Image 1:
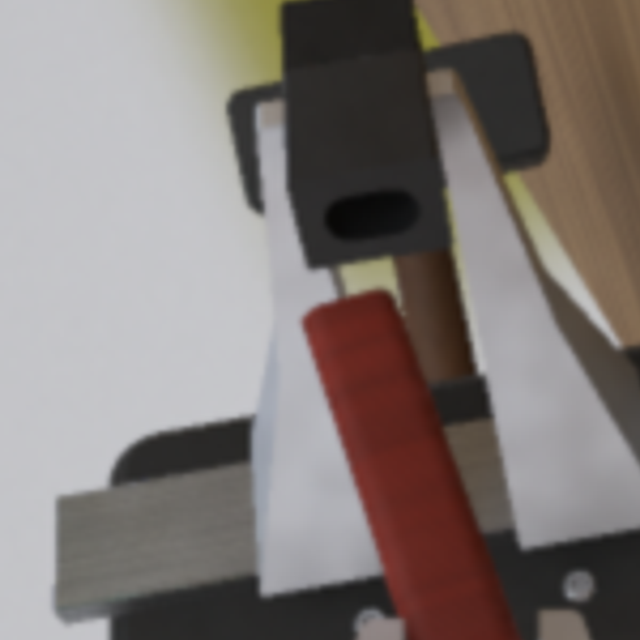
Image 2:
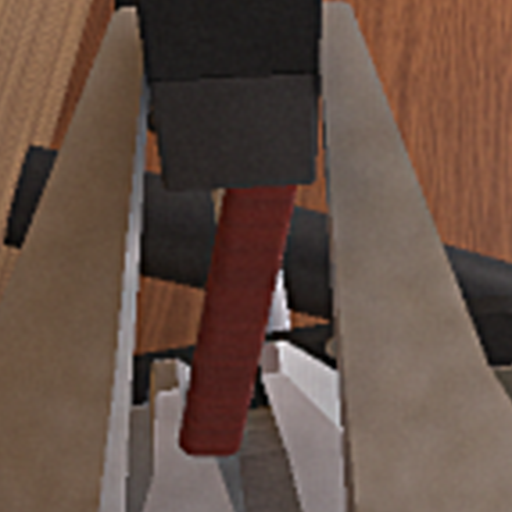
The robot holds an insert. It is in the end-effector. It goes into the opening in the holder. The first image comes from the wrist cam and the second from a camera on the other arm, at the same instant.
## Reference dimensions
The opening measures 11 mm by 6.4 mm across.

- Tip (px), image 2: [262, 181]
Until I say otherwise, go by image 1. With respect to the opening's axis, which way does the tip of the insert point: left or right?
Left
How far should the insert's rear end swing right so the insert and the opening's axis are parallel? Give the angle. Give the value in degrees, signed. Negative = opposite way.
-12
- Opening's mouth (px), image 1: [371, 215]
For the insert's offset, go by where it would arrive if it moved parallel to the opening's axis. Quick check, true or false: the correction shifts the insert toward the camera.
False
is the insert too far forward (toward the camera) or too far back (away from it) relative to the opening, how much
too far forward, 7 mm
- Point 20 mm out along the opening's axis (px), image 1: [383, 329]
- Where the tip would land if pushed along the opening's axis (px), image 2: [259, 84]
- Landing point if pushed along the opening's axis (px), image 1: [337, 169]
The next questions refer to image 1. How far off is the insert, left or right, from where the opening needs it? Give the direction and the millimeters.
3 mm left
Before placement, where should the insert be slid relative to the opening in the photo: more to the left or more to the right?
It should be slid more to the right.
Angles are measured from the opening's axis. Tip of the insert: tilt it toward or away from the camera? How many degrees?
Away, 18°
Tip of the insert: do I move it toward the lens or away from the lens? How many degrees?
Away from the lens, 18°
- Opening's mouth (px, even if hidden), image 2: [238, 137]
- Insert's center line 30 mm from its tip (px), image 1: [442, 578]
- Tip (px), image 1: [348, 310]
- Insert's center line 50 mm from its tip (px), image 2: [212, 428]
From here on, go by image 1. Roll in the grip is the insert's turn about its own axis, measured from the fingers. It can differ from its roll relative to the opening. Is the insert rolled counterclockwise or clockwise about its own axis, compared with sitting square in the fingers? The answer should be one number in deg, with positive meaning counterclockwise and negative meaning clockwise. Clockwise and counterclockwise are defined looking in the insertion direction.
-2
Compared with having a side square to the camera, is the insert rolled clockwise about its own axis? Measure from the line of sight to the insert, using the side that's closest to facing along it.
Yes
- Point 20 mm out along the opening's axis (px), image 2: [243, 216]
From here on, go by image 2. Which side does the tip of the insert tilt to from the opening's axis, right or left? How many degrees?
Right, 10°
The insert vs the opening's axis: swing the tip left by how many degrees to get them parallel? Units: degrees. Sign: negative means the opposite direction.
10
